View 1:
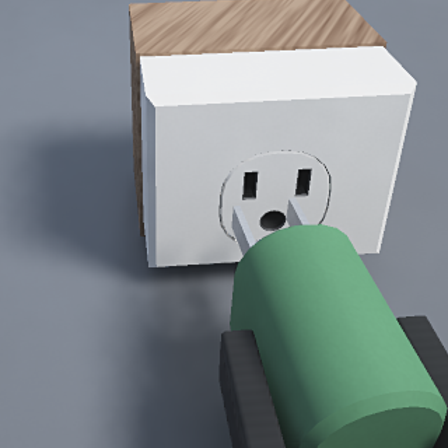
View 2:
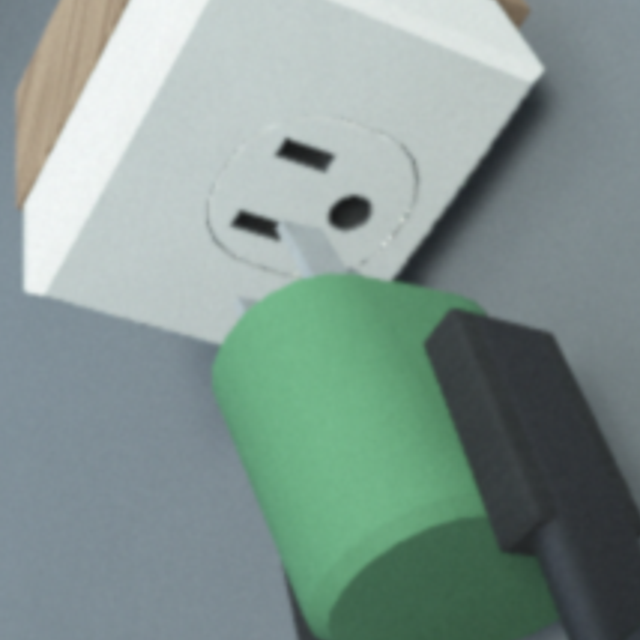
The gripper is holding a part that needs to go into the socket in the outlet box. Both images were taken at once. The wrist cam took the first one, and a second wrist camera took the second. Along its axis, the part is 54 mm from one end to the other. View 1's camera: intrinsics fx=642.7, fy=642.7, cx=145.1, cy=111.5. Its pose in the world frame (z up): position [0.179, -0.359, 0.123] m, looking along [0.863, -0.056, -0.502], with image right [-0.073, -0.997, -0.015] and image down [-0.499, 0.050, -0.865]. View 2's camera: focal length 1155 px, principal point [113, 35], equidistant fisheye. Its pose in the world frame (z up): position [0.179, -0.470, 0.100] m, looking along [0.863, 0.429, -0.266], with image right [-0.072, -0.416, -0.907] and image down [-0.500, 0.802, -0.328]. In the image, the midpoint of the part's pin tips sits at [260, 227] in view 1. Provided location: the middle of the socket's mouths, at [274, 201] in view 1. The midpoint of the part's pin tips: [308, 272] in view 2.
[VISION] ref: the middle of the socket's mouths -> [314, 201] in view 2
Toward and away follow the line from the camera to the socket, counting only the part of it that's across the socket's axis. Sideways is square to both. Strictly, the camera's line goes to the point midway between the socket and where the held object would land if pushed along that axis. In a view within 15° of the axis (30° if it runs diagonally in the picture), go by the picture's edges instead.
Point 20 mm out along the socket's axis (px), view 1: [298, 260]
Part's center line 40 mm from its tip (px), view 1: [333, 389]
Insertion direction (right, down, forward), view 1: [-0.07, -0.50, 0.86]
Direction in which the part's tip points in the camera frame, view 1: [-0.18, -0.58, 0.80]
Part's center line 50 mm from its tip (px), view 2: [469, 561]
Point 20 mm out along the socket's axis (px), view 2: [348, 301]
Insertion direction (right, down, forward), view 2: [-0.07, -0.50, 0.86]
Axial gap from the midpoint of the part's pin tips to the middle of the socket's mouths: 0.87 cm
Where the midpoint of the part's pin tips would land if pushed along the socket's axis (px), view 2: [296, 230]
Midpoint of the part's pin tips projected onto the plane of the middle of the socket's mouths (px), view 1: [252, 203]
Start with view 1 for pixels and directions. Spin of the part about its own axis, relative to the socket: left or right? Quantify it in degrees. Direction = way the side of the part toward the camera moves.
Left, 1°
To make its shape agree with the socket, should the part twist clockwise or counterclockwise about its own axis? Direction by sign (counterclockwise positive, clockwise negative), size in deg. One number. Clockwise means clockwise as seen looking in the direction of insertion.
-1
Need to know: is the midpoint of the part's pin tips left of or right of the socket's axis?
Left
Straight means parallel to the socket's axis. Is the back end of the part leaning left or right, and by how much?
Right, 4°
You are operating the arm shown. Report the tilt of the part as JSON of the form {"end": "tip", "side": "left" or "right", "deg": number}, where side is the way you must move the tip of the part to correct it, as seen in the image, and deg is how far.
{"end": "tip", "side": "right", "deg": 4}
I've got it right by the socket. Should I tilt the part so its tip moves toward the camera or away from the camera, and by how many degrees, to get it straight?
Tip away from the camera, 8°
